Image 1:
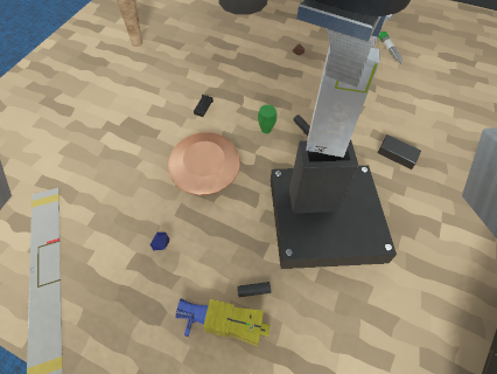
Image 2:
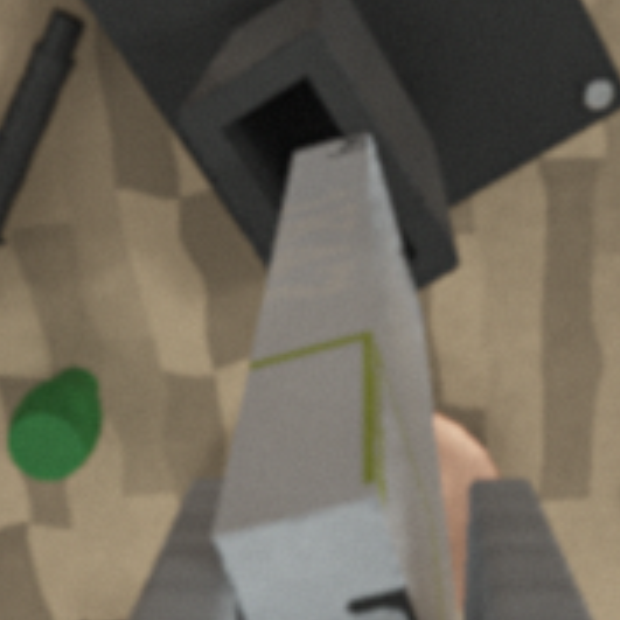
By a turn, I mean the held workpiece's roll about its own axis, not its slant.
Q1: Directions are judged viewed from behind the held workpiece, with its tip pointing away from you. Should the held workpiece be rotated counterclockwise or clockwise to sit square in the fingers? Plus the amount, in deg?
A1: Clockwise, 16°
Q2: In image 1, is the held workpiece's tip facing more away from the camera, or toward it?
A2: Away
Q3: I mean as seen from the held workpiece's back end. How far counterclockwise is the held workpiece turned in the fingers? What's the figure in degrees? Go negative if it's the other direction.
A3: 16
